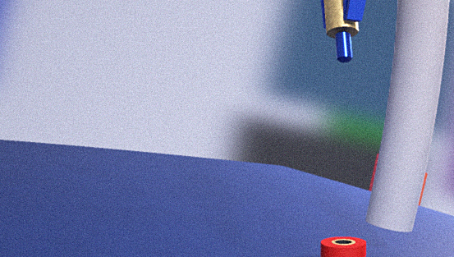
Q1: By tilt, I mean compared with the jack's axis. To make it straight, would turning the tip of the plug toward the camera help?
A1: No
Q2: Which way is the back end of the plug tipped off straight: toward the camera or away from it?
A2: The back end is tipped away from the camera.
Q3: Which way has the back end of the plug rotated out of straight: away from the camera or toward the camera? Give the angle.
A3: Away from the camera, 6.5°
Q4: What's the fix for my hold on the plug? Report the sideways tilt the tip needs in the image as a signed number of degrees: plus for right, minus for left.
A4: -3.6°
